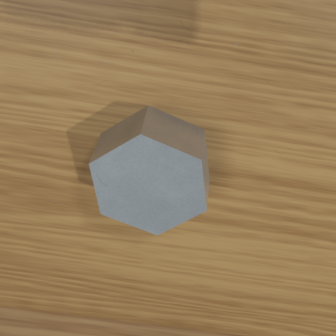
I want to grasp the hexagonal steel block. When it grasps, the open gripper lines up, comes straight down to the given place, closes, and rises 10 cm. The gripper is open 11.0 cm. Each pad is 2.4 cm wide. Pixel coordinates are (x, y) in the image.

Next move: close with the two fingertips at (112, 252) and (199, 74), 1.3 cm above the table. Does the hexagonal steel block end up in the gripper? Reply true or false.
true
